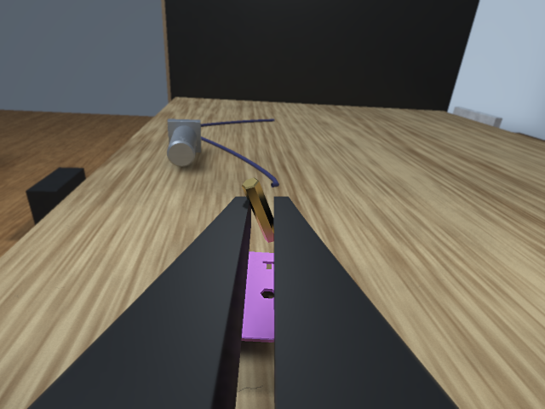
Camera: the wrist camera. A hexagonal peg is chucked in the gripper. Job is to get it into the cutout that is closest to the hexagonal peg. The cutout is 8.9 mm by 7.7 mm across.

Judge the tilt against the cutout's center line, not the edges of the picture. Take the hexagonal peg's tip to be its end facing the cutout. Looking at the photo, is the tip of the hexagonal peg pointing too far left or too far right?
It's pointing too far right.

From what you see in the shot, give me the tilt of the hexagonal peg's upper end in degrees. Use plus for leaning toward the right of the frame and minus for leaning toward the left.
-19.8°

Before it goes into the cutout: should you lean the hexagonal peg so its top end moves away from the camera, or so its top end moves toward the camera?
away
